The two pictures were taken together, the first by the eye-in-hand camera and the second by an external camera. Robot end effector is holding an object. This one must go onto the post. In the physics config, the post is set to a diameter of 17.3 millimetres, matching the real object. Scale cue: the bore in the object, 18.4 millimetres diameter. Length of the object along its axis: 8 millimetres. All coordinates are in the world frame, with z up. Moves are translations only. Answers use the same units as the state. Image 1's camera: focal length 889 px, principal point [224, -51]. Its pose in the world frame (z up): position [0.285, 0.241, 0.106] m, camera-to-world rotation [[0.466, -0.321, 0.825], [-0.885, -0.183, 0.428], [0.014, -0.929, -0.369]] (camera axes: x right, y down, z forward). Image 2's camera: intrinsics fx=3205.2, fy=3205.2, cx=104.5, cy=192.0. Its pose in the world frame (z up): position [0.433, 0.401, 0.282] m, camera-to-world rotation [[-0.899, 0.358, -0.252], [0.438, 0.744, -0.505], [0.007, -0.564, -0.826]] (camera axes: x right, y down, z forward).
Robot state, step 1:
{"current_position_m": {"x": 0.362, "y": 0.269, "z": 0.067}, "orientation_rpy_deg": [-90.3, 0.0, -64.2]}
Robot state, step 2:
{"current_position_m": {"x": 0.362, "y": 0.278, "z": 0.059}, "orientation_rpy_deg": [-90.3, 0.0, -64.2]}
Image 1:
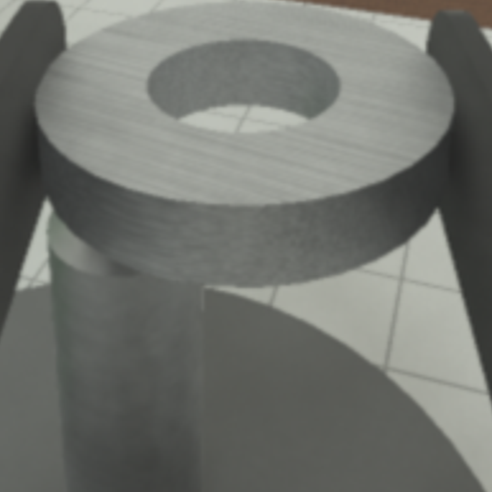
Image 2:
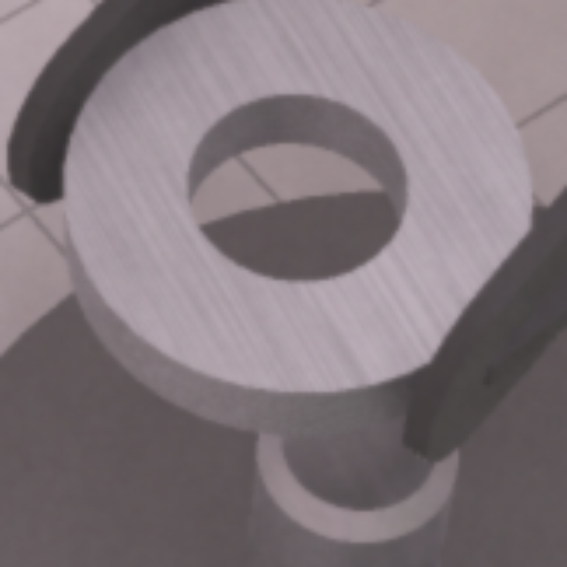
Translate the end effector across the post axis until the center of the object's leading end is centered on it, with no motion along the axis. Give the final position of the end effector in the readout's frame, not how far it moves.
{"x": 0.362, "y": 0.292, "z": 0.059}
